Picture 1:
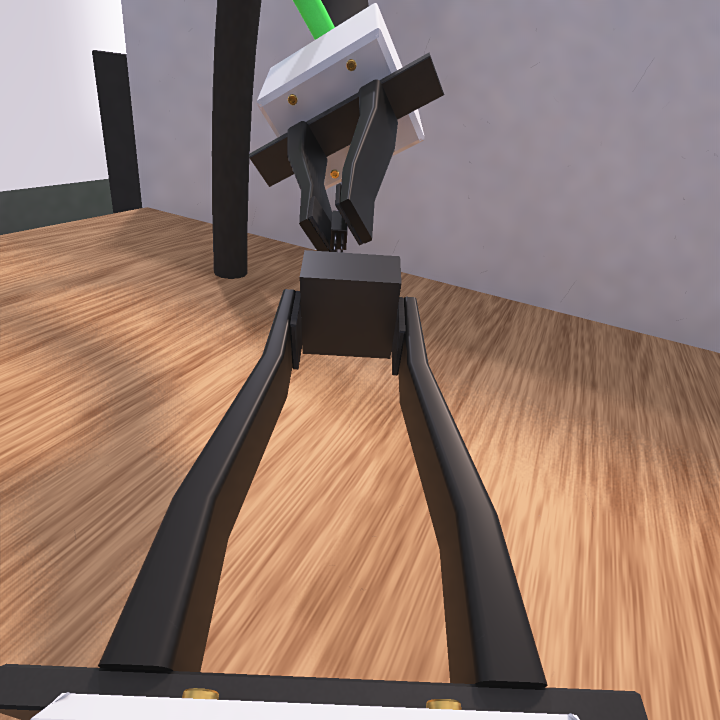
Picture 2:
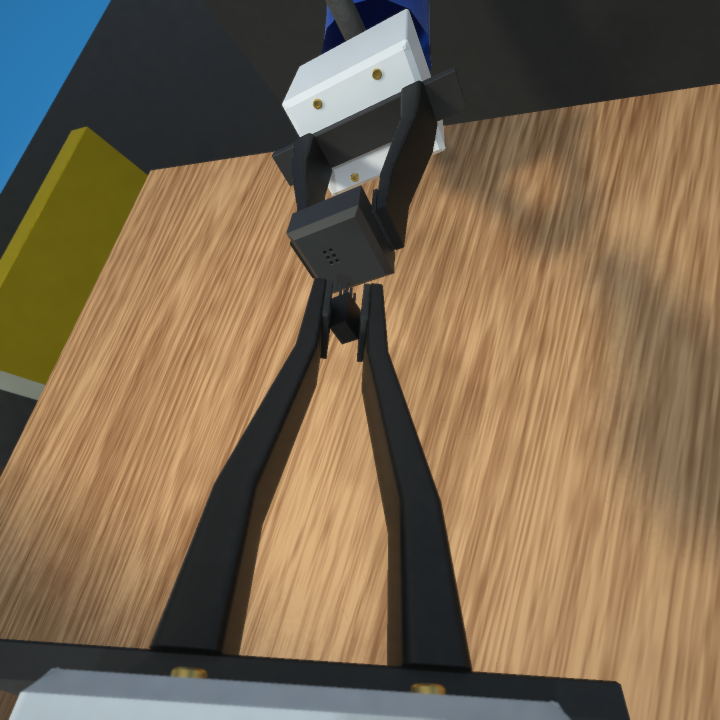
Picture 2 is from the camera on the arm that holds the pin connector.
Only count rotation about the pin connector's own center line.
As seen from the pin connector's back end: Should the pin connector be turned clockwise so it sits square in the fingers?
Yes
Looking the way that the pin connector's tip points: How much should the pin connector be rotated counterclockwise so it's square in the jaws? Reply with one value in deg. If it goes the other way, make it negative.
-32
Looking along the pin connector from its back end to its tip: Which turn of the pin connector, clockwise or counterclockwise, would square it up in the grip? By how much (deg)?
Clockwise, 32°
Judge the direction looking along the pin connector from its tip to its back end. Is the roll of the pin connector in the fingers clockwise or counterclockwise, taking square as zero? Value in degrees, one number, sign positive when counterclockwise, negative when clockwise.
-32
